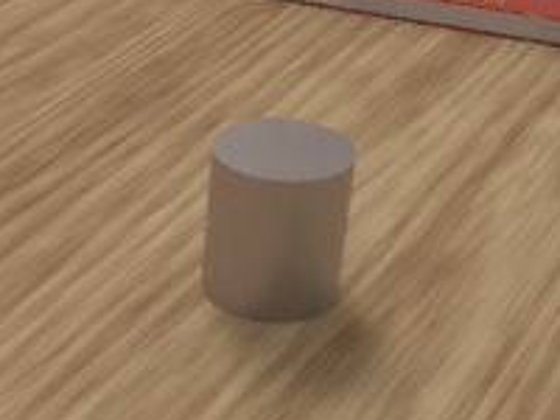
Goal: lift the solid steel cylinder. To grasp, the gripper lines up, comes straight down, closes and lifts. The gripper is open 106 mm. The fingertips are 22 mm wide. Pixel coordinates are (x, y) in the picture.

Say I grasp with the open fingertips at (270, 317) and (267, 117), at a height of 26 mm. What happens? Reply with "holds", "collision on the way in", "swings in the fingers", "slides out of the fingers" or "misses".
holds
